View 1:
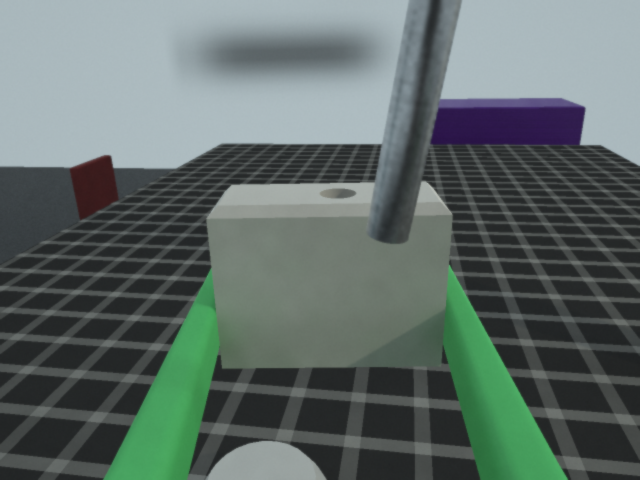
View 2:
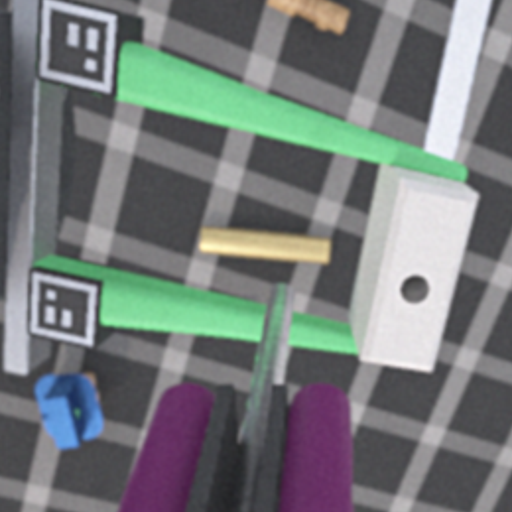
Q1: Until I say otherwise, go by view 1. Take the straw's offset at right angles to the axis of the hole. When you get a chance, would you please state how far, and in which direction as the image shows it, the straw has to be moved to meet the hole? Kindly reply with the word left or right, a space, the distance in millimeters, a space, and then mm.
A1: left 7.2 mm
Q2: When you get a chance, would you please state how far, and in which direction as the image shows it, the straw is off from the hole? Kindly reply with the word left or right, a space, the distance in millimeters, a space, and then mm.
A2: right 7.2 mm
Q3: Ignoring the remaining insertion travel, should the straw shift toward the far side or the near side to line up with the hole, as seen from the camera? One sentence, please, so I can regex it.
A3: It should shift toward the far side.
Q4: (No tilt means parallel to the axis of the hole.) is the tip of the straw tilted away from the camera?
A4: yes
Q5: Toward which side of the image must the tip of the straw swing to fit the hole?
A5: Right
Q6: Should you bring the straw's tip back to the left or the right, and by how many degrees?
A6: The right, 9°
